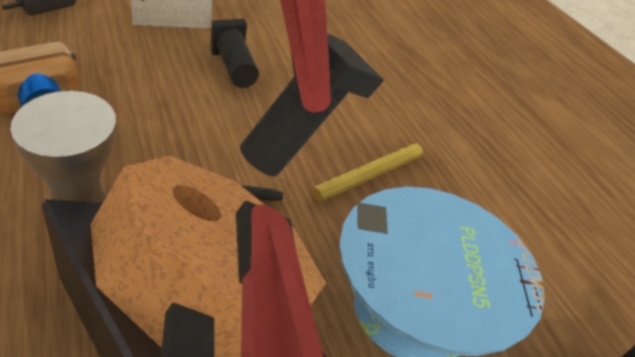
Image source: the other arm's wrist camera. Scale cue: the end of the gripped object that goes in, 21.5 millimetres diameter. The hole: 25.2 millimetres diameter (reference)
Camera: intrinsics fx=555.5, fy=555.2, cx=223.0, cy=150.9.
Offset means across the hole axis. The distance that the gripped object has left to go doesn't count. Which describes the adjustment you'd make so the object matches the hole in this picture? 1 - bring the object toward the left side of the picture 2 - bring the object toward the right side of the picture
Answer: 1

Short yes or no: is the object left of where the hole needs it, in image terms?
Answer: No

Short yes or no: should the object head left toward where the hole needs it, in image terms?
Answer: Yes

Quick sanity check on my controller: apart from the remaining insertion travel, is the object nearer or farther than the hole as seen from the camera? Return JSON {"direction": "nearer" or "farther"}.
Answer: {"direction": "farther"}

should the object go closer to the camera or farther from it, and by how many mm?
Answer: closer to the camera, 6.9 mm

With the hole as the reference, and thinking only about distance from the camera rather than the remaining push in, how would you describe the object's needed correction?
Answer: Closer to the camera

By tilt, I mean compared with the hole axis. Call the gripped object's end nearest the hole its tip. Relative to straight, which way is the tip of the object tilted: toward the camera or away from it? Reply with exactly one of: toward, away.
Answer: away

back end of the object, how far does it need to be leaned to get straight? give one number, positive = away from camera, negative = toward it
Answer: +6°

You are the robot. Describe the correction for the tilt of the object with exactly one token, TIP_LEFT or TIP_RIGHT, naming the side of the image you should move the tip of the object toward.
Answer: TIP_RIGHT

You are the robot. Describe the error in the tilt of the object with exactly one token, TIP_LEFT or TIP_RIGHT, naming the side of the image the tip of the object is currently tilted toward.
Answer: TIP_LEFT
